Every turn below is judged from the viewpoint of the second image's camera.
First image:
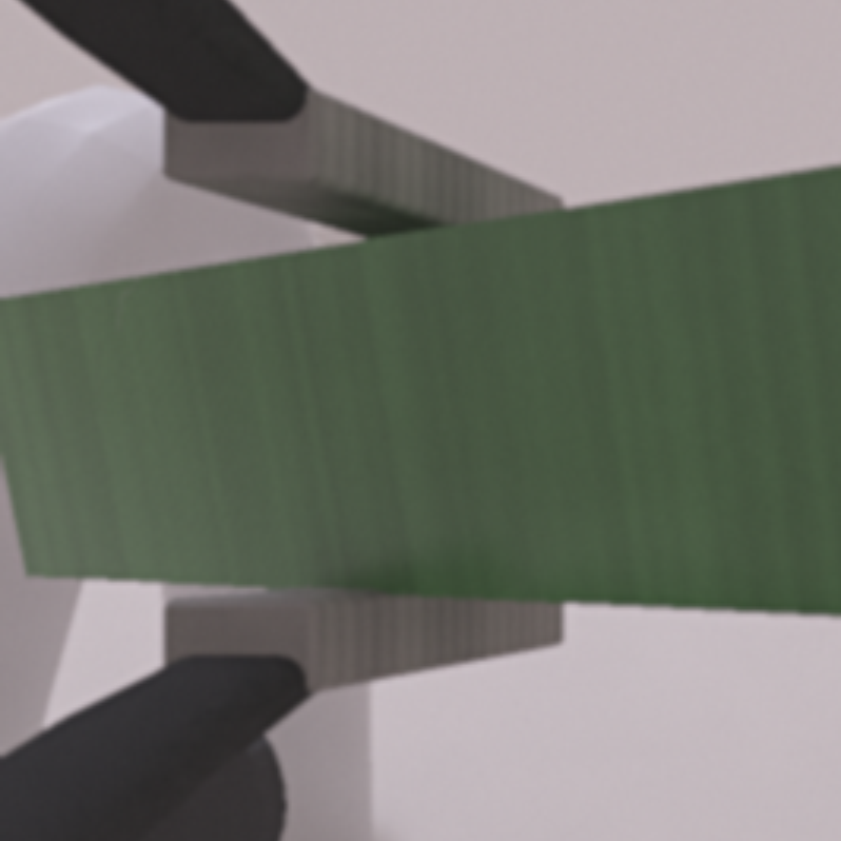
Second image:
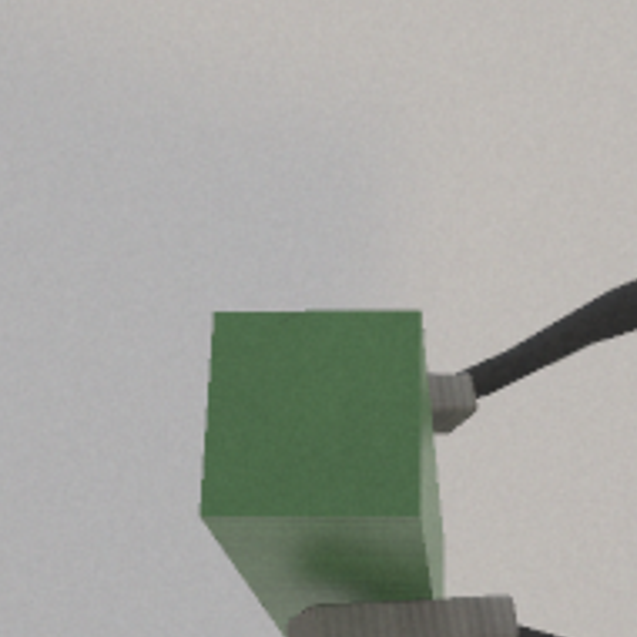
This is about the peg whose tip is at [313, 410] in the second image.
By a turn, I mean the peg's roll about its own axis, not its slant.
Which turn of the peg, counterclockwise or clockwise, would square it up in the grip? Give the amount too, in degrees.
9° counterclockwise
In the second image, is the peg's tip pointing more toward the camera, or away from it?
toward
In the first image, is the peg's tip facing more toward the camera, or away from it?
away
